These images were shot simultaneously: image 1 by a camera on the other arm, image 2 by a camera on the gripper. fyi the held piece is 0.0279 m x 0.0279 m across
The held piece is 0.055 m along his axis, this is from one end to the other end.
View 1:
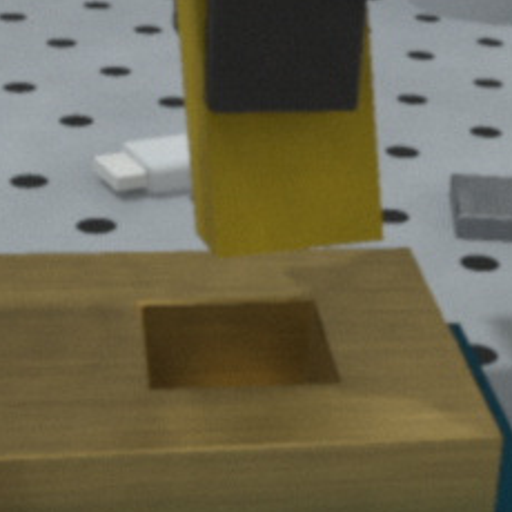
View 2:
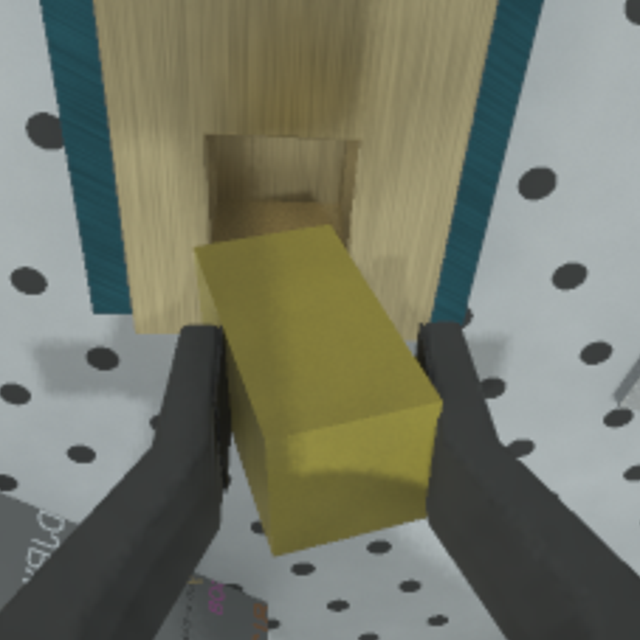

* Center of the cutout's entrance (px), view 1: (235,340)
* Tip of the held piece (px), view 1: (286,237)
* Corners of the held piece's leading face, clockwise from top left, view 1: (195,233), (346,217), (383,240), (217,258)
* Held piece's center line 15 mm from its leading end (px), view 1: (279,151)
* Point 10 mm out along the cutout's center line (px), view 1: (237,290)
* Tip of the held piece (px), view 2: (266,292)
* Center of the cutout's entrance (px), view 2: (280,204)
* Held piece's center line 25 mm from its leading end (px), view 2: (300,366)
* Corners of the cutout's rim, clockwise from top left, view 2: (206,135), (359,142), (346,264), (210,259)
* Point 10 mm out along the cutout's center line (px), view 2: (280,230)
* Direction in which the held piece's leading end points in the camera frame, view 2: [-0.30, -0.62, 0.73]
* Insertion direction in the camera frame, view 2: [-0.03, -0.70, 0.71]
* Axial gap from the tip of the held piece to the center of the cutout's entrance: 21.4 mm
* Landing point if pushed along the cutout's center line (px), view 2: (267,233)
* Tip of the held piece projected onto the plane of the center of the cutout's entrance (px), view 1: (280,346)

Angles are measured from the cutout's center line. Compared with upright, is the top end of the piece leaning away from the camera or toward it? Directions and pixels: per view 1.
away

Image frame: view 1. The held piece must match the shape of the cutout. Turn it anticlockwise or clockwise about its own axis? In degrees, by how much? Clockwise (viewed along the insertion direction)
Clockwise, 3°

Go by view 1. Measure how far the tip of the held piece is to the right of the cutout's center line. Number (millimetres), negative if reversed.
8.1

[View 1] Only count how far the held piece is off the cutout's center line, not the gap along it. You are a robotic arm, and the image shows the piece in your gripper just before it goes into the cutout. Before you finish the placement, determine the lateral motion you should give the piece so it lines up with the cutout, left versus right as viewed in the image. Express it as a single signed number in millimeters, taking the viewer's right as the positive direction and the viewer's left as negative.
-8.1 mm

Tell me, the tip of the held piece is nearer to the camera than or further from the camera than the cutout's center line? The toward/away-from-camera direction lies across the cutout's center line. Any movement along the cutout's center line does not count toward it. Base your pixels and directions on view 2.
Further

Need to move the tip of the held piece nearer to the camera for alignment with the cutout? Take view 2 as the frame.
Yes
